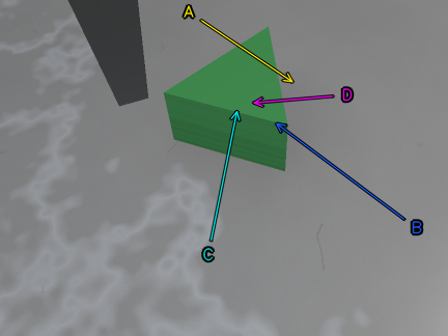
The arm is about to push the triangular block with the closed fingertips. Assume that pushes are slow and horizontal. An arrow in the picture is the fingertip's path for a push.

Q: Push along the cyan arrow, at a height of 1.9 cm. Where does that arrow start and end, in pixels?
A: From (211, 240) to (236, 111)

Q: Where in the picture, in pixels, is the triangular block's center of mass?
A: (241, 102)

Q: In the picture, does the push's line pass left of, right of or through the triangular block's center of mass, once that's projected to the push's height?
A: Through it

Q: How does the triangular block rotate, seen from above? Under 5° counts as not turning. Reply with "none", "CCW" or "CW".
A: none
